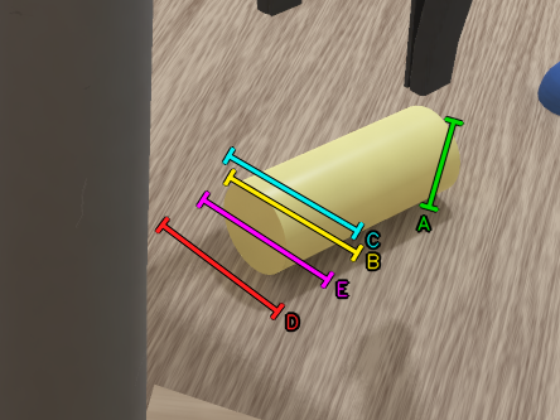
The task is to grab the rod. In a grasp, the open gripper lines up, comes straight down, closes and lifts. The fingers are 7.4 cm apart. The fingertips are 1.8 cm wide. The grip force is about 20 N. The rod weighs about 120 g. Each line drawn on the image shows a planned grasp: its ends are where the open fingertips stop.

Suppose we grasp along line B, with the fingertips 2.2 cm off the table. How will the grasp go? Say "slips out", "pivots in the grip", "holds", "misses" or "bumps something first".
holds
